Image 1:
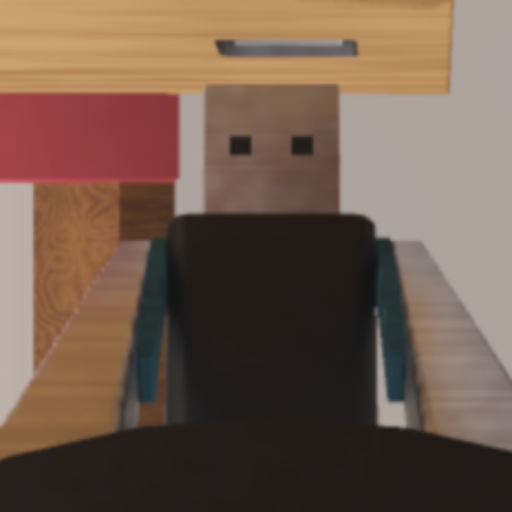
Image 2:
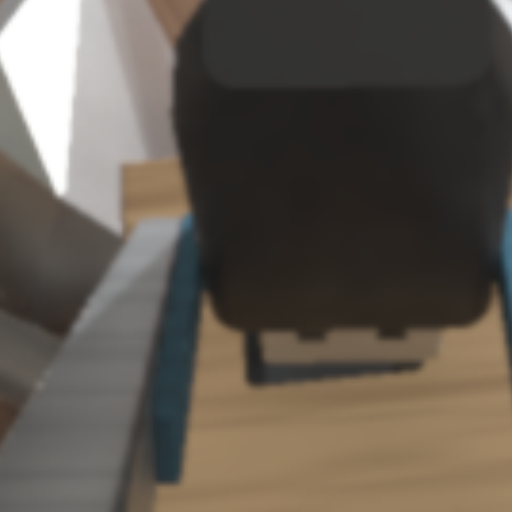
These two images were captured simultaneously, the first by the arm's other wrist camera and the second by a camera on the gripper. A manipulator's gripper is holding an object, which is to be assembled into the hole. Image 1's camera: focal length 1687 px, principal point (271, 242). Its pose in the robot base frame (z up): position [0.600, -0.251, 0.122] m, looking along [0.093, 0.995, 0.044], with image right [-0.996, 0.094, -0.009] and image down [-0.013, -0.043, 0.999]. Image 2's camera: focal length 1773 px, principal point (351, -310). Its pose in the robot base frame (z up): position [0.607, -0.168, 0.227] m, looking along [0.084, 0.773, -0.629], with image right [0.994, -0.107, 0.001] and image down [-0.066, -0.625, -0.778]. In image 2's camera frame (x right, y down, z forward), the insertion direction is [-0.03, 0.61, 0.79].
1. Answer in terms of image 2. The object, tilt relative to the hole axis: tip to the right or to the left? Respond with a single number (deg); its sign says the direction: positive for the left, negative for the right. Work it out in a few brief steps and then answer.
Tip at (351, 329)
30 mm back along its center line: (349, 157)
If it were straight, that would be at (365, 155)
The difference has a component of 16.3 px to the left
At about 17.91 px/mm, that's 16.3 / 17.91 = 0.9 mm
Its back end leans asin(0.9 / 30) = 2° that way, so its tip points to the right
Final answer: -2

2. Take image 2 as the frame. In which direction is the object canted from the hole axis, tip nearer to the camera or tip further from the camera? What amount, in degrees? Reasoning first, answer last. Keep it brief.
If it were straight, the object would be seen about 18° from end-on
It's seen about 17° from end-on
Its back end leans 18 - 17 = 1° nearer to the camera, so its tip points further from the camera
Final answer: Further, 1°

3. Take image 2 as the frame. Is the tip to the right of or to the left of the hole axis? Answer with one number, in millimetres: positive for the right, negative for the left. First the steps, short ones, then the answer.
Tip at (351, 329), hole at (332, 342)
Gap along the axis ≈ 4.0 mm
Pushed straight in, it lands at (350, 347)
Its miss has a component of 18.1 px to the right
Scale that way ≈ 14.06 px/mm
Offset = 18.1 / 14.06 = 1.3 mm
Final answer: 1.3

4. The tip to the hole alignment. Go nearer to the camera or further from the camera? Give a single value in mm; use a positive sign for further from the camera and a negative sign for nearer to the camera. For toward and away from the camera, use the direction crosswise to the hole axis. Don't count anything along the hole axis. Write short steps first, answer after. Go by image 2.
Image 2: tip at (351, 329), hole at (332, 342)
Image 1: tip at (271, 89), hole at (286, 48)
Let g be the gap along the axis, d the offset away from image 2's camera, and s the offset to the right in image 2
s ≈ 1.3 mm
In image 2 it looks 0.9 mm out along the axis: 0.3 g + 0.95 d - 0.02 s = 0.9
In image 1 it looks 3.7 mm out along the axis: 0.95 g + 0.3 d - 0.02 s = 3.7
Solving: g = 4.0 mm, d = -0.3 mm
Final answer: 0.3

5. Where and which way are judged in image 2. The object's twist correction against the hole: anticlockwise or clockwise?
The twist correction is anticlockwise.
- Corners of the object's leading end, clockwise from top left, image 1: (202, 82), (339, 82), (337, 96), (204, 96)
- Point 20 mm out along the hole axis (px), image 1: (280, 268)
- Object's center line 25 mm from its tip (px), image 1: (271, 369)
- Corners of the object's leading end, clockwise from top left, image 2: (265, 298), (436, 295), (439, 361), (264, 363)
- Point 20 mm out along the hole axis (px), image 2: (337, 240)
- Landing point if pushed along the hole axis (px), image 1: (272, 46)
